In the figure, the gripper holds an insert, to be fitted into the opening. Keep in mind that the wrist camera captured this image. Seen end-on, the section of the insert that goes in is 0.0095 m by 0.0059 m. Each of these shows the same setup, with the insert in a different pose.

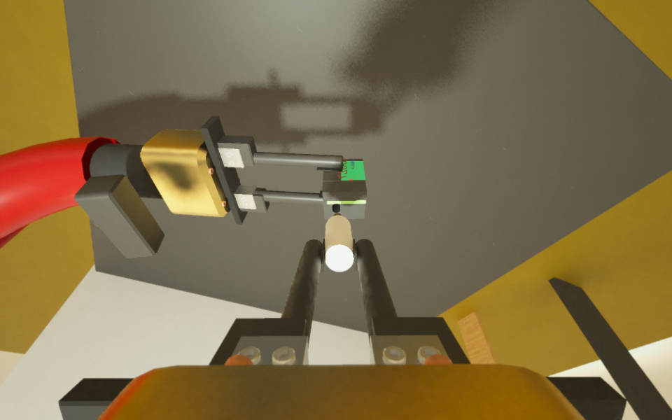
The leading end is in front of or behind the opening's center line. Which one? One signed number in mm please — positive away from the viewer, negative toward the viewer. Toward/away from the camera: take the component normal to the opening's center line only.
-13.1
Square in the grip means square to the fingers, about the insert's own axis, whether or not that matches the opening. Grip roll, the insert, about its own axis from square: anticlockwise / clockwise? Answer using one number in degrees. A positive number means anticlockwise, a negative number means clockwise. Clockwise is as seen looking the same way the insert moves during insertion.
6
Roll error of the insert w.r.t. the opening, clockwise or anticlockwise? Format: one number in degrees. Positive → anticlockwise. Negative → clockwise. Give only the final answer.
6
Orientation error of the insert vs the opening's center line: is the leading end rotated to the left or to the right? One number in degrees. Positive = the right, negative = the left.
0
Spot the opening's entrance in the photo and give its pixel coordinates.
(336, 208)
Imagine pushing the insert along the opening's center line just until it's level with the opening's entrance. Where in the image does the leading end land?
(337, 194)

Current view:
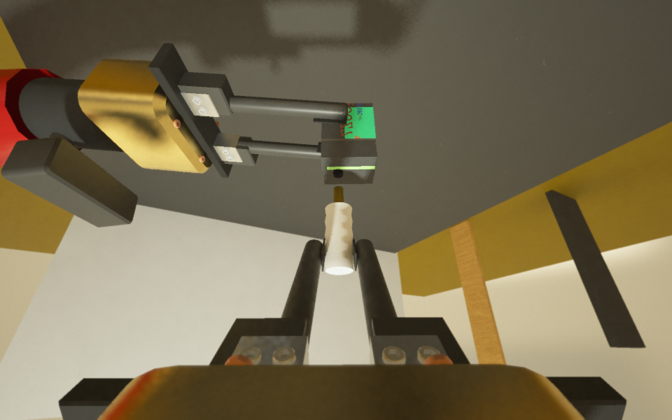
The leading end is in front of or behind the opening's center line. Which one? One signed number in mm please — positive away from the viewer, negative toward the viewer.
0.1
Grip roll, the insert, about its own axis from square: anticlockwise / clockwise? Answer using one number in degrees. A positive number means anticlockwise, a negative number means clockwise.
0
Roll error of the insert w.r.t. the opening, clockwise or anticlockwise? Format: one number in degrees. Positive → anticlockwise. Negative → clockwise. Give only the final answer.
0
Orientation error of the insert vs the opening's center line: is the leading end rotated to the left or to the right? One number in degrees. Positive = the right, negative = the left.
0
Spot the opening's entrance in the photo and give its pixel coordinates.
(338, 173)
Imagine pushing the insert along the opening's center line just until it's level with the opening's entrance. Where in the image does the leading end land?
(338, 173)

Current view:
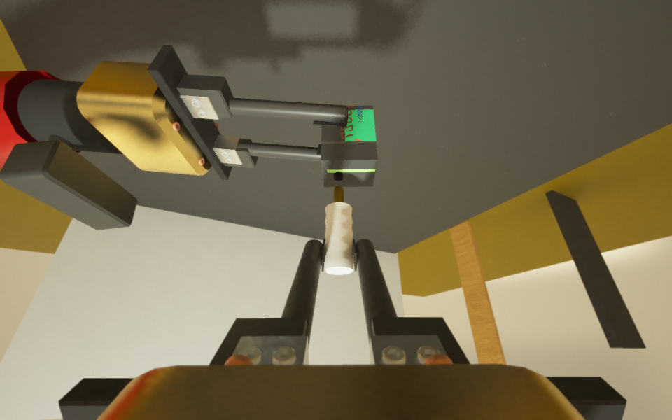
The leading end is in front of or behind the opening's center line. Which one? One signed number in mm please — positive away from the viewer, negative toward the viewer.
0.0
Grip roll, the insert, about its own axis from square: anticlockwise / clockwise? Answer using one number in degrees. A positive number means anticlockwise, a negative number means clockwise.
0
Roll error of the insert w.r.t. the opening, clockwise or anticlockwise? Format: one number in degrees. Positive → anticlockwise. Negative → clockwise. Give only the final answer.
0
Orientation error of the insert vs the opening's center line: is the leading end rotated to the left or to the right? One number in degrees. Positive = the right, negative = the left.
0
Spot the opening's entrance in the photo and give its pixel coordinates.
(338, 176)
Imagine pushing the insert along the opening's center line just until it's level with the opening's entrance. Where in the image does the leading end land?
(338, 176)

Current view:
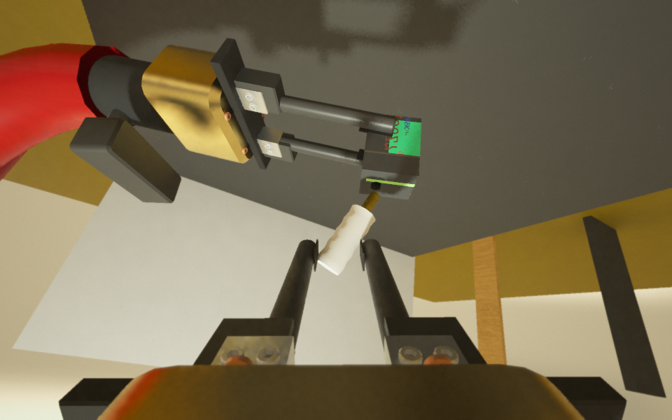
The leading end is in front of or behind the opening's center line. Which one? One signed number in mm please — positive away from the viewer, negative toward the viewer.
-7.7
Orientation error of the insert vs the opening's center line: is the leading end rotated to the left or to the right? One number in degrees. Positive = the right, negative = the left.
25
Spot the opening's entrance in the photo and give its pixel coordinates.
(375, 185)
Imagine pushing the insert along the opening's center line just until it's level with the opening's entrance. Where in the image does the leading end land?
(377, 179)

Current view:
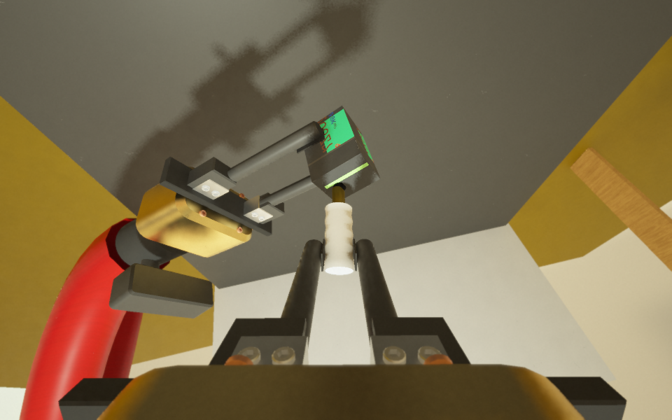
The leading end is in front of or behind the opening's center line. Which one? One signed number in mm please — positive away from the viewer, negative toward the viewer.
0.6
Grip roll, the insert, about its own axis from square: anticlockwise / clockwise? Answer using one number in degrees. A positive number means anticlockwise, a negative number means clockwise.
26
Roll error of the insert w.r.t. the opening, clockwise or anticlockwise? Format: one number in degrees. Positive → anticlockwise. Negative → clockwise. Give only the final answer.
-3
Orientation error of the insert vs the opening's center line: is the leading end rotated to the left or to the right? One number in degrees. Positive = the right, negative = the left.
14
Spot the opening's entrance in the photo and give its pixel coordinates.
(339, 187)
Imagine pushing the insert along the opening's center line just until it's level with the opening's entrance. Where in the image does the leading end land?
(338, 188)

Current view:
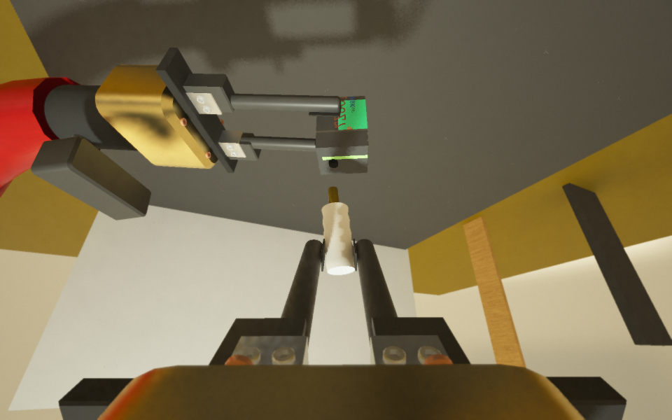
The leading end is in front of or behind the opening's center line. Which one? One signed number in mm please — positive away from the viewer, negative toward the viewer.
-4.7
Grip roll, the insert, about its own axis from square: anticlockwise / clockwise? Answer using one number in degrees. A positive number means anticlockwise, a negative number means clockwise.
5
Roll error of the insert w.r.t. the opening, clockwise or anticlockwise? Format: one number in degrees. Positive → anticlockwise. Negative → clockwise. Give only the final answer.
2
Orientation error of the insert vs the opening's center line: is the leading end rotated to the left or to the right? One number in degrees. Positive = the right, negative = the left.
-5
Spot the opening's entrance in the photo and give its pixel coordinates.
(333, 163)
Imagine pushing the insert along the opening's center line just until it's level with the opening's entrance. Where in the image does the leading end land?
(333, 159)
